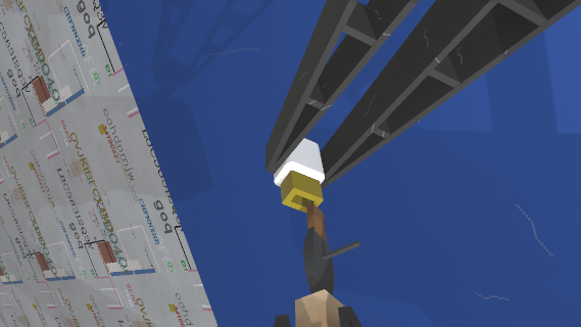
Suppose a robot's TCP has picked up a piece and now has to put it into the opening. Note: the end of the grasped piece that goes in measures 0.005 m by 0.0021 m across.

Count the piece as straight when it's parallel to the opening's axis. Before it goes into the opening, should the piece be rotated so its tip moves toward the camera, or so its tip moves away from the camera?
It should be rotated so its tip moves away from the camera.

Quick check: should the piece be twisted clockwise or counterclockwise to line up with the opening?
counterclockwise

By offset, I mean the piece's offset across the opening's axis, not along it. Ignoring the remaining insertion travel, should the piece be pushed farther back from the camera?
No.

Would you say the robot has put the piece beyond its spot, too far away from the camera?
Yes

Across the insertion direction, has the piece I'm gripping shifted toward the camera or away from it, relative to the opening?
It has shifted away from the camera.

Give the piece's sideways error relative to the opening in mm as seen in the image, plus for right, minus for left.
+2.9 mm

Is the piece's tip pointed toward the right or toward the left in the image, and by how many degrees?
Toward the right, 4.1°

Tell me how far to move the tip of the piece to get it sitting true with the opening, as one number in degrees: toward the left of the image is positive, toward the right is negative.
4.1°
